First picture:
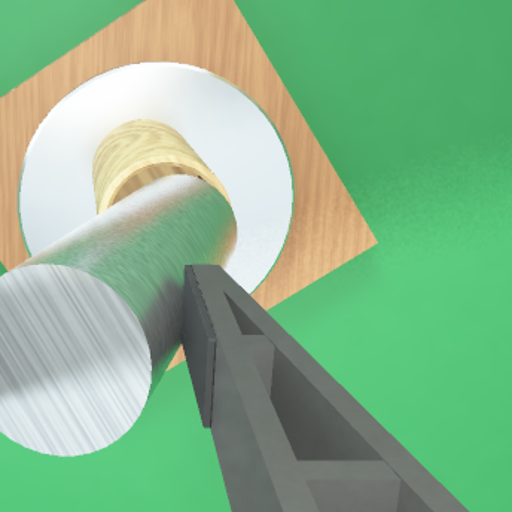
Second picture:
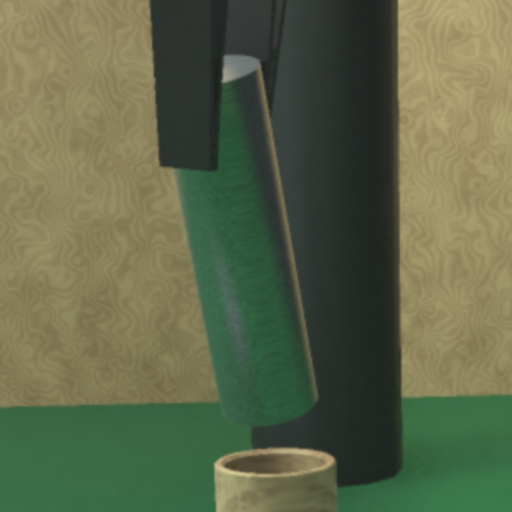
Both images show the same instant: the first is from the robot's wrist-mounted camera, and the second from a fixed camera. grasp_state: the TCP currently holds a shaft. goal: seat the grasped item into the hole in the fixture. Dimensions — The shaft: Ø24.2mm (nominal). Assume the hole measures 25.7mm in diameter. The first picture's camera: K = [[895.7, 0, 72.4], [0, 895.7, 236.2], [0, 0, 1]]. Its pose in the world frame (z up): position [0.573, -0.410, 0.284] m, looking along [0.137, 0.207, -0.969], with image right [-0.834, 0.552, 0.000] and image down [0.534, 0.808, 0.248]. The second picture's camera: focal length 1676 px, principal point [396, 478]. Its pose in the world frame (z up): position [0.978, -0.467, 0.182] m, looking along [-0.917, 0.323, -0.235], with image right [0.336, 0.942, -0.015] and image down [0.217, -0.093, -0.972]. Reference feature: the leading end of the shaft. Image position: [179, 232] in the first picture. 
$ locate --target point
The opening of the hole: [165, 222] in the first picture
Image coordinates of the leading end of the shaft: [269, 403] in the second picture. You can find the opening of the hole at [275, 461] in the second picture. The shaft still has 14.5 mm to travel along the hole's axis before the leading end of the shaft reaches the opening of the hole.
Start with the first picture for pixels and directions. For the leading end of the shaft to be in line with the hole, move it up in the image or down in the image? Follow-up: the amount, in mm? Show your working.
Tip at [179, 232], hole at [165, 222]
Gap along the axis ≈ 14.5 mm
Pushed straight in, it lands at [171, 216]
Its miss has a component of 6.0 px up in the image
Scale that way ≈ 4.33 px/mm
Offset = 6.0 / 4.33 = 1.4 mm
=> down, 1.4 mm
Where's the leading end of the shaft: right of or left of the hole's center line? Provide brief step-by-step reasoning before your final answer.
Tip at [179, 232], hole at [165, 222]
Gap along the axis ≈ 14.5 mm
Pushed straight in, it lands at [171, 216]
Its miss has a component of 5.9 px right
Scale that way ≈ 4.45 px/mm
Offset = 5.9 / 4.45 = 1.3 mm
=> right
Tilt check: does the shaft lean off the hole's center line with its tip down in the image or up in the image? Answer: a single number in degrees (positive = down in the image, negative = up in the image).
+3
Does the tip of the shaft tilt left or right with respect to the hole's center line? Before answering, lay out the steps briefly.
Tip at [179, 232]
50 mm back along its center line: [121, 291]
If it were straight, that would be at [216, 310]
The difference has a component of 93.5 px left
At about 6.42 px/mm, that's 93.5 / 6.42 = 14.6 mm
Its rear end leans asin(14.6 / 50) = 17° that way, so its tip points right
=> right
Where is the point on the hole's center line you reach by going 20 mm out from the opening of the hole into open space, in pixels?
[175, 245]
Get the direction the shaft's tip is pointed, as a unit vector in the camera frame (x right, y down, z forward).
[0.29, -0.19, 0.94]
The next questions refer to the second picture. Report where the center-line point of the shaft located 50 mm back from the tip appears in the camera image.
[234, 215]
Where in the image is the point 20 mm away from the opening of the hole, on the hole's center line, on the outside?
[272, 382]
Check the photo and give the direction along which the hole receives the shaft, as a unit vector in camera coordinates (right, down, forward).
[0.01, 0.97, 0.24]
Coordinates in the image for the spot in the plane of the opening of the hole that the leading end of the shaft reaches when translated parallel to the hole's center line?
[271, 459]
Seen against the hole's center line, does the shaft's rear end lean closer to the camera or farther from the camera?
closer
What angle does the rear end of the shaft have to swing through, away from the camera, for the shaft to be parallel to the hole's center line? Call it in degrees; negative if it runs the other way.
+15
